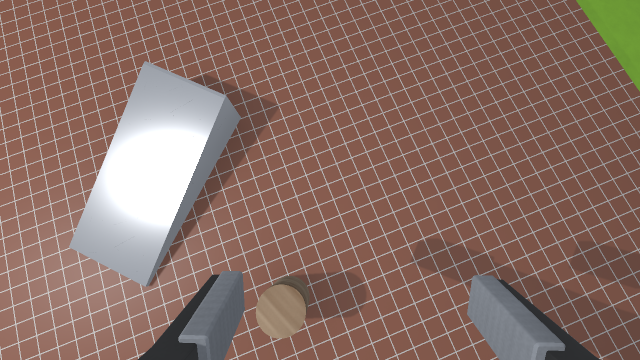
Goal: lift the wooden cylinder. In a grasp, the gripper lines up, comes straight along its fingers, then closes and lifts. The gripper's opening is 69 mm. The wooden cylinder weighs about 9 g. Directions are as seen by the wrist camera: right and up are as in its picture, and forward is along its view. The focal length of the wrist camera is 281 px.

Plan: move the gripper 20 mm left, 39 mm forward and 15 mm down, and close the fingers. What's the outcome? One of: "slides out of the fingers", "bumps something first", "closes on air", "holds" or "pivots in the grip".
closes on air
